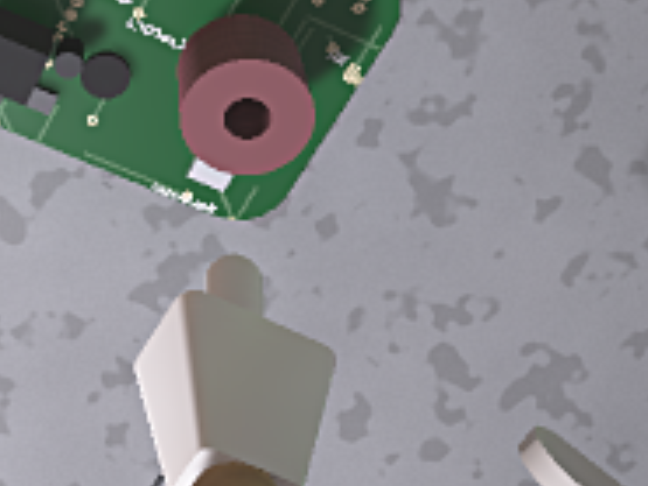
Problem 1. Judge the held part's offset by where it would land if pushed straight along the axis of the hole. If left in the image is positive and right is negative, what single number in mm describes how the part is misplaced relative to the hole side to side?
+4 mm

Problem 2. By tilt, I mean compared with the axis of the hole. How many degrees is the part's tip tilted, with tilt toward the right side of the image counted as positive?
4°

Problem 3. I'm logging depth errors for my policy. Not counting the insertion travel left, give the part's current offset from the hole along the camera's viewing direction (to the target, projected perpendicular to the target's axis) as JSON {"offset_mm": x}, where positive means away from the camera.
{"offset_mm": -3}

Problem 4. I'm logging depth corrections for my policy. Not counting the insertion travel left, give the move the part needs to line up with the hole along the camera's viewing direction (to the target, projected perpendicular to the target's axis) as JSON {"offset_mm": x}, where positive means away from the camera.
{"offset_mm": 3}
